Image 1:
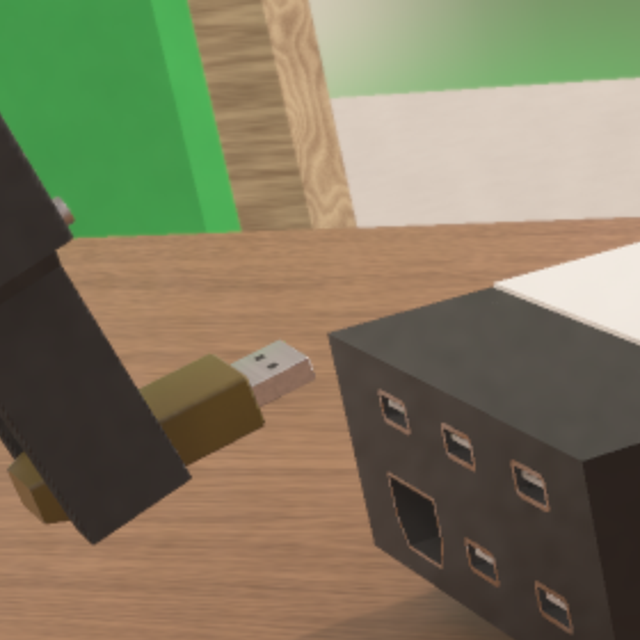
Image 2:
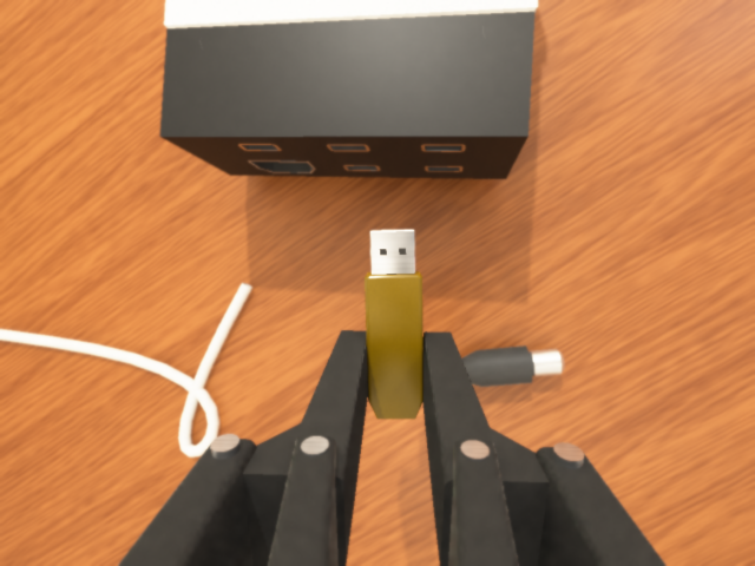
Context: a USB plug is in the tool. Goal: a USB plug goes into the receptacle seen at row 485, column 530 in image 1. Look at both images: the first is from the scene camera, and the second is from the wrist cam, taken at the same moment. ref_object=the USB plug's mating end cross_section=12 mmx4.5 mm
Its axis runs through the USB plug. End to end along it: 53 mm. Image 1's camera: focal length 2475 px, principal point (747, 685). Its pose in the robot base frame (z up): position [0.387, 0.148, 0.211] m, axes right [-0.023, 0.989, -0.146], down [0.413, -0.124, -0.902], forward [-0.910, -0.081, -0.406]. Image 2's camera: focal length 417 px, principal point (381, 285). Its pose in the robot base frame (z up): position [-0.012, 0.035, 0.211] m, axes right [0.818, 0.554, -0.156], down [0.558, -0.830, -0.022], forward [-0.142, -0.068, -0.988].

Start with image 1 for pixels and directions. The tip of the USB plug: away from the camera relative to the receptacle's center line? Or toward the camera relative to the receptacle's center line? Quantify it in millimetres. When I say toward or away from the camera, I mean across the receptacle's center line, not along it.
Away, 2 mm

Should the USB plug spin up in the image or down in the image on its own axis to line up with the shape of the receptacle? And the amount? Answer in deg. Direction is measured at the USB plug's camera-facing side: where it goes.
Up, 7 deg

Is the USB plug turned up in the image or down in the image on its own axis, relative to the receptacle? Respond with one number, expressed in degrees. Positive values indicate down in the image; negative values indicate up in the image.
7

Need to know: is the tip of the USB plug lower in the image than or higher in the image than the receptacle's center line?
Higher
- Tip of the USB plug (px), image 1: (298, 358)
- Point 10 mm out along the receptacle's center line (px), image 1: (480, 501)
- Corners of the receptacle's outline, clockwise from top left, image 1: (513, 465), (542, 480), (547, 507), (518, 491)
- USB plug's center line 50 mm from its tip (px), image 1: (44, 487)
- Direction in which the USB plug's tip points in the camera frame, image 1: [0.79, -0.48, 0.37]
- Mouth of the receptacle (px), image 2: (443, 148)
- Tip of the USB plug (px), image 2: (392, 230)
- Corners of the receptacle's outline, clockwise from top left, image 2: (424, 145), (462, 145), (461, 150), (425, 150)
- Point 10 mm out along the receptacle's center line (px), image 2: (441, 176)
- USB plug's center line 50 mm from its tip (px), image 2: (396, 402)
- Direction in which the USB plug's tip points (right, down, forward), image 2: [-0.03, -0.99, -0.15]
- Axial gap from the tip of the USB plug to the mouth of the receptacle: 34 mm
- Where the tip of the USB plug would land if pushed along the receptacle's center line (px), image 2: (399, 108)
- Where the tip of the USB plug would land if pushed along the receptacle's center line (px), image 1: (472, 309)

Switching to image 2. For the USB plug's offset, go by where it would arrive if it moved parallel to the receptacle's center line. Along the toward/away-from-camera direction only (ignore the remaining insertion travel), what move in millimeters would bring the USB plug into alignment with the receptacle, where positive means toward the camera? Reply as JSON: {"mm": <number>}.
{"mm": -31}
